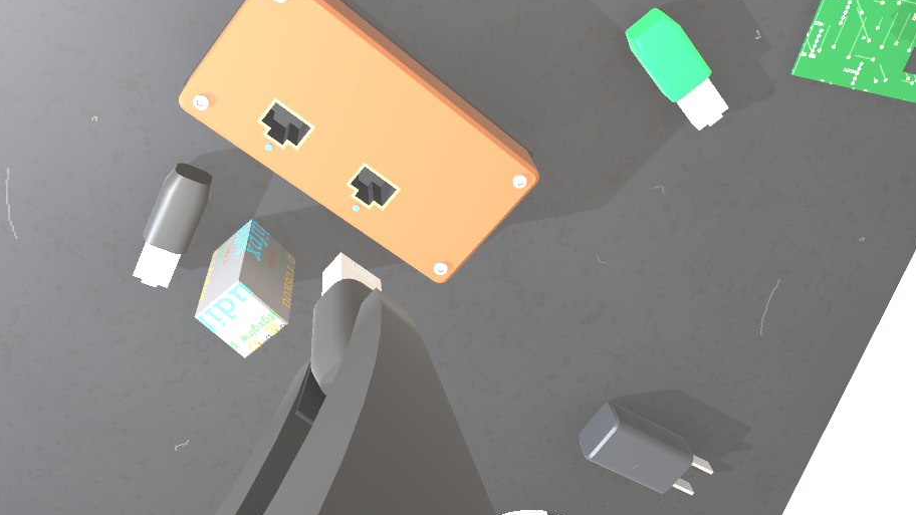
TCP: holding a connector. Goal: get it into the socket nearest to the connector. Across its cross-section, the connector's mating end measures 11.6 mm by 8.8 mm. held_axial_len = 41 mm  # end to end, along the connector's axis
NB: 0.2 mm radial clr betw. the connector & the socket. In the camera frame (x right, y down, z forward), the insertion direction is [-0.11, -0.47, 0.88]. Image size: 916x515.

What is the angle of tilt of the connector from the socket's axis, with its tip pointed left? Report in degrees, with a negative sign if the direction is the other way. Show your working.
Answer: Tip at [351, 275]
20 mm back along its center line: [353, 322]
If it were straight, that would be at [352, 321]
The difference has a component of 0.3 px right
At about 4.81 px/mm, that's 0.3 / 4.81 = 0.1 mm
Its back end leans asin(0.1 / 20) = 0° that way
Answer: 0
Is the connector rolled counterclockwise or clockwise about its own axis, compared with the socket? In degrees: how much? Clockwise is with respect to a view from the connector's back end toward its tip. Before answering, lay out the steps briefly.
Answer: Across its tip, its midline runs from [331, 261] to [371, 289]
Matched to the socket, that would run from [331, 262] to [372, 288]
So it's rolled about 2° clockwise
Answer: clockwise, 2°
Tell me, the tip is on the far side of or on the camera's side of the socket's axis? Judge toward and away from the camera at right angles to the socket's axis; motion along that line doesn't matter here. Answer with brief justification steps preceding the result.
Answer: Tip at [351, 275], socket at [373, 186]
Gap along the axis ≈ 62.7 mm
Pushed straight in, it lands at [350, 173]
Its miss has a component of 14.0 px towards the camera
Scale that way ≈ 3.15 px/mm
Offset = 14.0 / 3.15 = 4.4 mm
Answer: camera's side
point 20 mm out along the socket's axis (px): [375, 214]
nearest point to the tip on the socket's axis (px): [381, 291]
